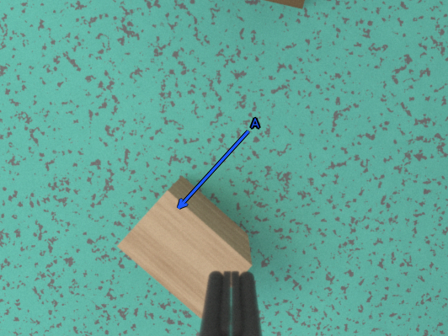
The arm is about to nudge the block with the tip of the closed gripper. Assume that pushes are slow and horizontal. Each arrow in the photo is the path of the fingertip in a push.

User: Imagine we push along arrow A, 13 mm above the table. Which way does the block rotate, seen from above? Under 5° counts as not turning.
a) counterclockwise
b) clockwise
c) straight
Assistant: a
